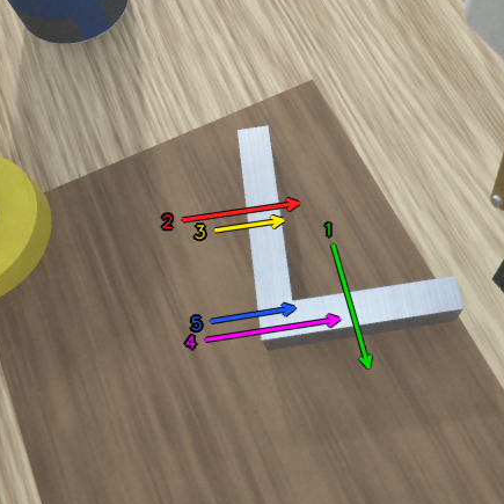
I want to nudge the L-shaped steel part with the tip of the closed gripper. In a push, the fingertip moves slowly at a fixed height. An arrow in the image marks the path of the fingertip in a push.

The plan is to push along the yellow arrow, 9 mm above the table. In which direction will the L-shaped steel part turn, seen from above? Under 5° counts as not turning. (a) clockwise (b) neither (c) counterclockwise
a
